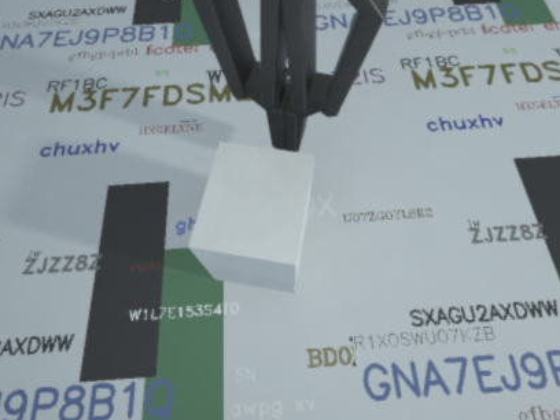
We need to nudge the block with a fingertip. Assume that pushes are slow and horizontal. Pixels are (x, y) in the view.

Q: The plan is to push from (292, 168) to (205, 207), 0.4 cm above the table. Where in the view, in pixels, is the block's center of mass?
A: (259, 223)

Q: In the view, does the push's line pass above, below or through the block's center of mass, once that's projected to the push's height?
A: Above it

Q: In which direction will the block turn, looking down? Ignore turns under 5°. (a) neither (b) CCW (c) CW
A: b
